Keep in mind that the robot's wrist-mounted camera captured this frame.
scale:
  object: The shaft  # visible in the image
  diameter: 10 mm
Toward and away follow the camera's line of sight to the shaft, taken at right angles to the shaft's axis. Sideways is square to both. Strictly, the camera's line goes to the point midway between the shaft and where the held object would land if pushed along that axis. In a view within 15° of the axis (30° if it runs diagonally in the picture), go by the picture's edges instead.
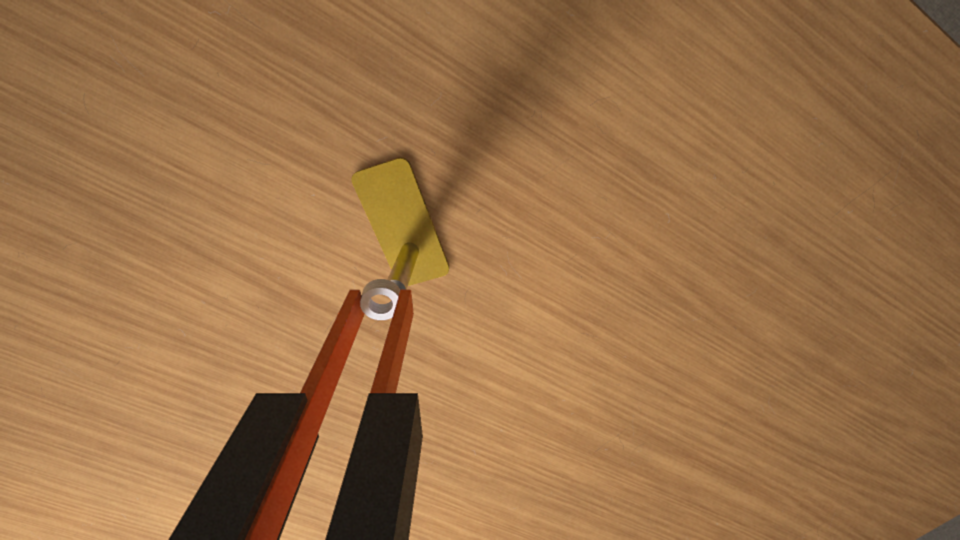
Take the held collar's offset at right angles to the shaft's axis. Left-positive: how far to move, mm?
-4.4 mm

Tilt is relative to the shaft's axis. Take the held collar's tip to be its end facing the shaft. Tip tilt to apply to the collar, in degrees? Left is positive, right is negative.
-9°

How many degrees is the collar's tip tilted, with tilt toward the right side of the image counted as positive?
-9°

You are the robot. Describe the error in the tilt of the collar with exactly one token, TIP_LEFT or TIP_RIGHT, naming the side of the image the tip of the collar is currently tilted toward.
TIP_LEFT

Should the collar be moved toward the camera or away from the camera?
toward the camera
